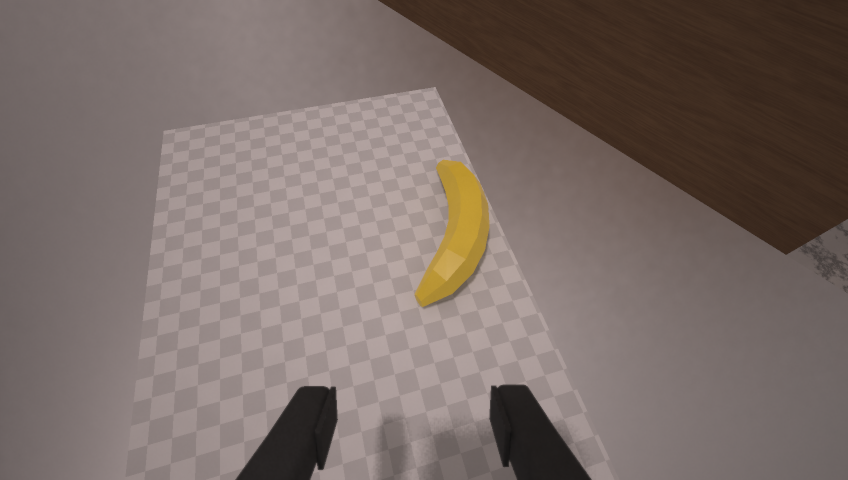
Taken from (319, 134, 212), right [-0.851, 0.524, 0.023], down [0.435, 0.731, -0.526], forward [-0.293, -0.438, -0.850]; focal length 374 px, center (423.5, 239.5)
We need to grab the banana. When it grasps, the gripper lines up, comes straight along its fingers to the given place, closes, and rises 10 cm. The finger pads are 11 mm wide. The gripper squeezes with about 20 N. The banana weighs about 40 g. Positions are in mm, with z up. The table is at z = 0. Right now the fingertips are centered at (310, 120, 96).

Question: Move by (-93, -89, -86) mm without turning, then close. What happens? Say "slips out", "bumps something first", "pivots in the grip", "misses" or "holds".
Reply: holds

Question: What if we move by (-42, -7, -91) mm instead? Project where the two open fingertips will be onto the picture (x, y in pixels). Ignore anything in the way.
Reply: (434, 373) and (516, 372)

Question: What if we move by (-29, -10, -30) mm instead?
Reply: (409, 349) and (521, 348)

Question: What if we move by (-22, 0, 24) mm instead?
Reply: (400, 339) and (574, 338)

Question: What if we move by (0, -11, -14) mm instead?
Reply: (330, 378) and (462, 377)
